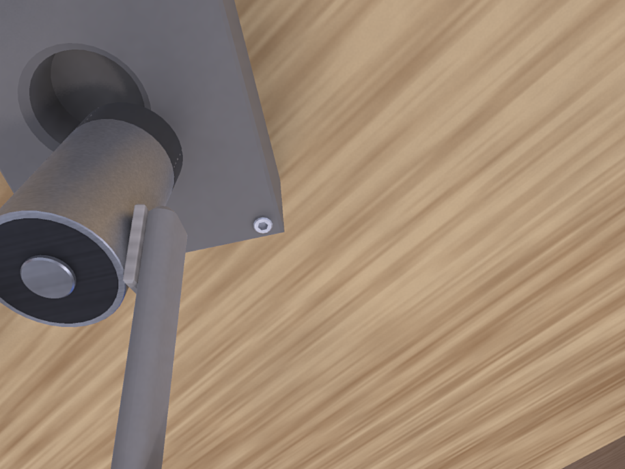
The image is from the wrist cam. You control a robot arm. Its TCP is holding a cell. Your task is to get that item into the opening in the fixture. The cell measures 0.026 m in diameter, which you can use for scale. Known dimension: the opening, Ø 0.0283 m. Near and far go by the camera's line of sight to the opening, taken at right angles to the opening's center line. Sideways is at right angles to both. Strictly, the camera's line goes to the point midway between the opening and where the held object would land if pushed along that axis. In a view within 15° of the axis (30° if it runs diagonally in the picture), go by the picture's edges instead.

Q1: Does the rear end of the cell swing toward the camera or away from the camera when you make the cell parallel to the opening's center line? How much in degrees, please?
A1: toward, 3.3°
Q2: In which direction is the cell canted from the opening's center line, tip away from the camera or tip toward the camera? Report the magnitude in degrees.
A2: toward, 3.3°
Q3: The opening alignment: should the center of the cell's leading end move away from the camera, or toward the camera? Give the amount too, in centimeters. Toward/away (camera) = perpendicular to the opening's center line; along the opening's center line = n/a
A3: toward, 0.03 cm
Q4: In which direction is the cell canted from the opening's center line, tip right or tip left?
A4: right
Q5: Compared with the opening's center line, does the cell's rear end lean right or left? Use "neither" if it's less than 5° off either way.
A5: neither
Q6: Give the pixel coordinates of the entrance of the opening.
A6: (86, 108)
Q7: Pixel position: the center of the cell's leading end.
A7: (131, 151)
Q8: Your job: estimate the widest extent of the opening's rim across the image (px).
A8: 124 px
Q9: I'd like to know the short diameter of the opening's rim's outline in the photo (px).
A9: 99 px
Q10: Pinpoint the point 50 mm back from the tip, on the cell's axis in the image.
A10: (50, 274)
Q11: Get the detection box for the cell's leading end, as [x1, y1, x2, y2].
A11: [79, 102, 183, 195]
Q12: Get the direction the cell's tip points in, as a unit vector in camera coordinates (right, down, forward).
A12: [0.00, -0.56, 0.83]
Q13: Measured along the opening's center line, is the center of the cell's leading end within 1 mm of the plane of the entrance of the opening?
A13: no
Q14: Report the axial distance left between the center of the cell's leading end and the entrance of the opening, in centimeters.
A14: 0.74 cm
